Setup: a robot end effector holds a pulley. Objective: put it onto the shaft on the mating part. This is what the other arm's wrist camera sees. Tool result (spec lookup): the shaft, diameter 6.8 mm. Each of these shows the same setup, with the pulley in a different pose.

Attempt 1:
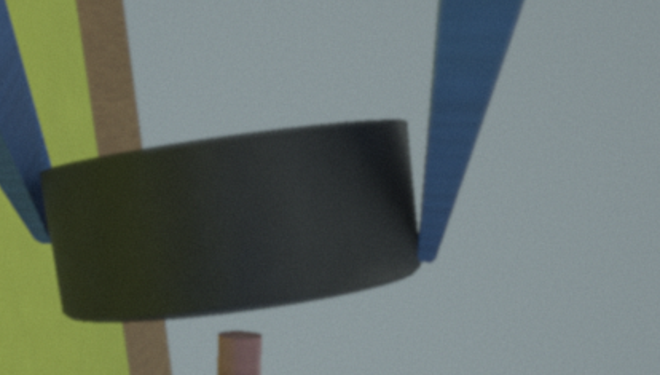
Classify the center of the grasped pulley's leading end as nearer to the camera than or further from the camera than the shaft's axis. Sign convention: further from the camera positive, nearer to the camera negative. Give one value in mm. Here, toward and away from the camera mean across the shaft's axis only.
-1.4
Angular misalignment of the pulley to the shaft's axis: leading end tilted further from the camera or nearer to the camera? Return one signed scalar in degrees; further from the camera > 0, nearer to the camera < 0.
-2
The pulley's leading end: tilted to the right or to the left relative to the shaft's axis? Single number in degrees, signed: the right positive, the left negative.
+9
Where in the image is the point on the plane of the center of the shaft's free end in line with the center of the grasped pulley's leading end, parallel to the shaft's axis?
[238, 336]

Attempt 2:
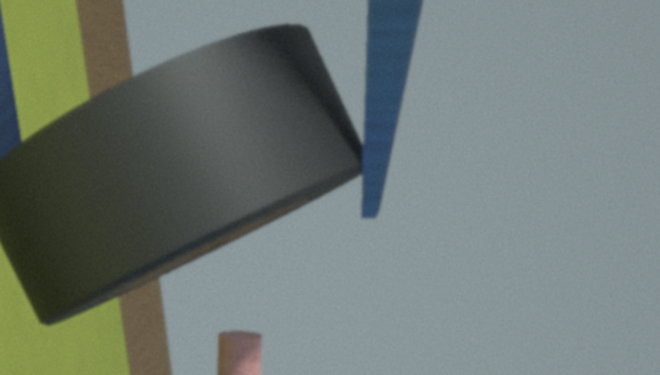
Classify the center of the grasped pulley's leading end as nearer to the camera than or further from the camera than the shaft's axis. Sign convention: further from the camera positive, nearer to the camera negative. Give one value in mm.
-2.5
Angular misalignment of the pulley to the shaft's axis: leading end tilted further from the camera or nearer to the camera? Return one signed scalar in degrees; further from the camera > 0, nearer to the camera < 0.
-7
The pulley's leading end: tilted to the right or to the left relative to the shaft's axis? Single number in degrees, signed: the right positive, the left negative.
+28
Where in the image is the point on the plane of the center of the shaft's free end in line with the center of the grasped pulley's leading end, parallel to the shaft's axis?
[204, 336]

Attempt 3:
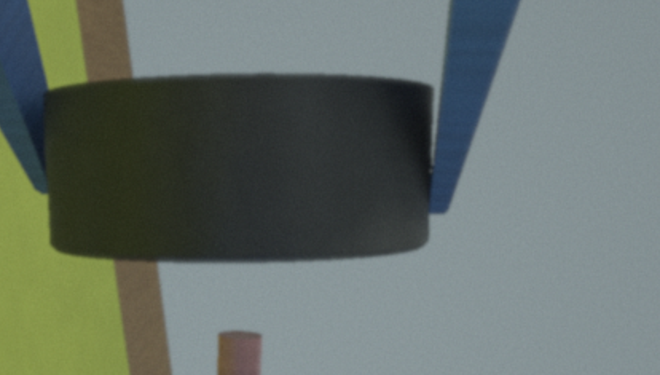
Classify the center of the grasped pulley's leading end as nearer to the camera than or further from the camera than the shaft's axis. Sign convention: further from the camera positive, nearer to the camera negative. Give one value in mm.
-5.6
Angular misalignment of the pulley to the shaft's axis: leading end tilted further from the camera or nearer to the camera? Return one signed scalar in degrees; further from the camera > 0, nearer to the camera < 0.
-1
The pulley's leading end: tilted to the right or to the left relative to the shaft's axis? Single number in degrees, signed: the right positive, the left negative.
+2
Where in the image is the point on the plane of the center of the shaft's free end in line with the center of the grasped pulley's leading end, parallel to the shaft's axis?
[234, 342]
